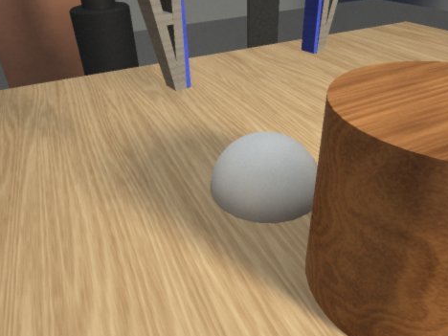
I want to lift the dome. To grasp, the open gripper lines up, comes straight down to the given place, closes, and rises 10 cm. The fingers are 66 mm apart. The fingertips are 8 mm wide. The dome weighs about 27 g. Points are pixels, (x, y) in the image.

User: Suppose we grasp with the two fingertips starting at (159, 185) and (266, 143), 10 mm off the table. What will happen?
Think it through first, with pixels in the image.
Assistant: Way in: a finger hits the dome at (271, 140).
Answer: A finger hits the dome on the way in.
